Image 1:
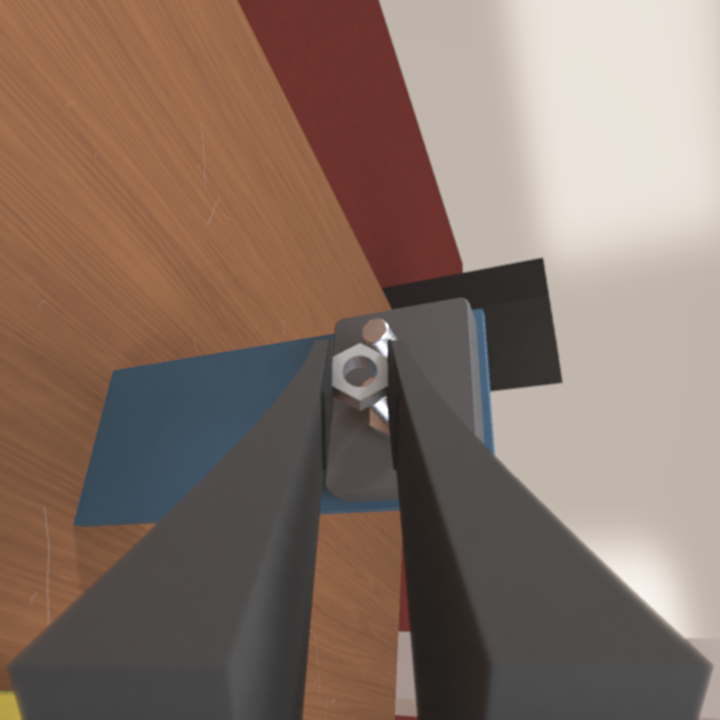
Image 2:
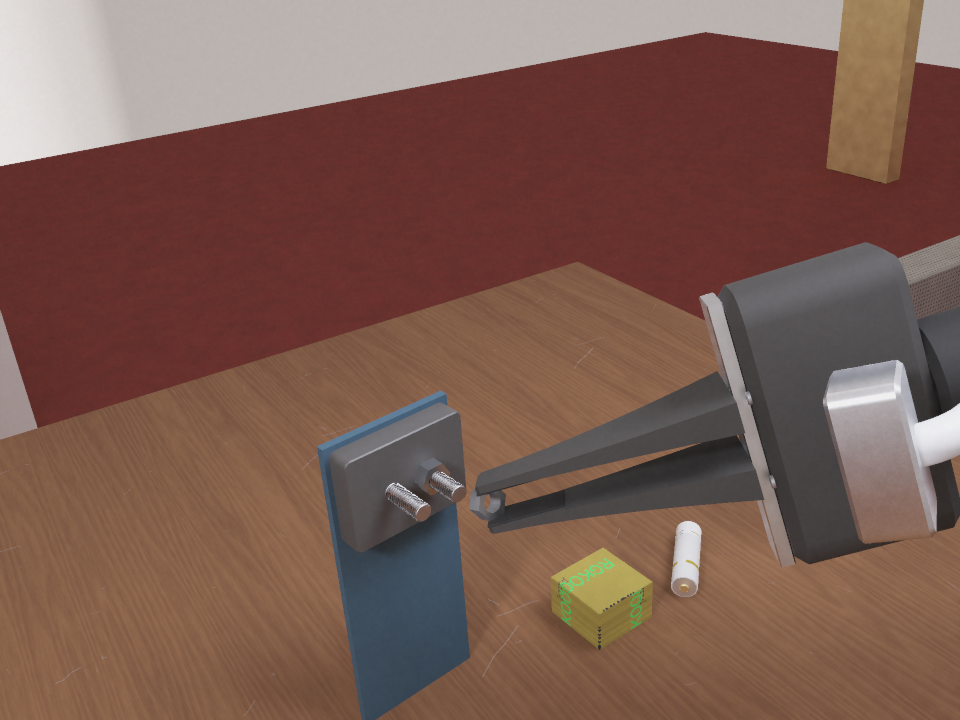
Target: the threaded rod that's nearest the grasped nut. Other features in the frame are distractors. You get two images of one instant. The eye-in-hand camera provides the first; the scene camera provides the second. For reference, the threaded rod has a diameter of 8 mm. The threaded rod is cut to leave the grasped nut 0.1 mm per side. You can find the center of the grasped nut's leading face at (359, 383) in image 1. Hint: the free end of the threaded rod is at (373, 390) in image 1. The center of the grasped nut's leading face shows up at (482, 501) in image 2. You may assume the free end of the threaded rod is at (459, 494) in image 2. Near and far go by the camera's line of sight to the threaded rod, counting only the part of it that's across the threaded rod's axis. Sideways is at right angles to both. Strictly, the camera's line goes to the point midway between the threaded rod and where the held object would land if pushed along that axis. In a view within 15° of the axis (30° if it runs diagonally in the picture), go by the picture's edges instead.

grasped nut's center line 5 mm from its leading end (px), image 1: (359, 374)
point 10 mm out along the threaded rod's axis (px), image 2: (474, 504)
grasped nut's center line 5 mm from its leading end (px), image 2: (489, 502)
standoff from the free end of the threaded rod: 11.4 mm
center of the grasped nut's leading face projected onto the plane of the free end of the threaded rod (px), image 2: (464, 489)
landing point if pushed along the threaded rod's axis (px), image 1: (375, 400)
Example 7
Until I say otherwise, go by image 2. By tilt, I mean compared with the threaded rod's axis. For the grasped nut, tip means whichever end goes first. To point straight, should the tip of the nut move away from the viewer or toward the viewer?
toward
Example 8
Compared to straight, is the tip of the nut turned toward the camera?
No
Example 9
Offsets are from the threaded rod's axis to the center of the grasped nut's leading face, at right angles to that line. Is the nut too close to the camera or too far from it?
Too far
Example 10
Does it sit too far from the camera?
Yes.
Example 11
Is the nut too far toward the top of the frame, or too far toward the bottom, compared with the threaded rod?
Too far toward the top
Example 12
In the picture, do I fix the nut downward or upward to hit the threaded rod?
Fix it downward in the picture.
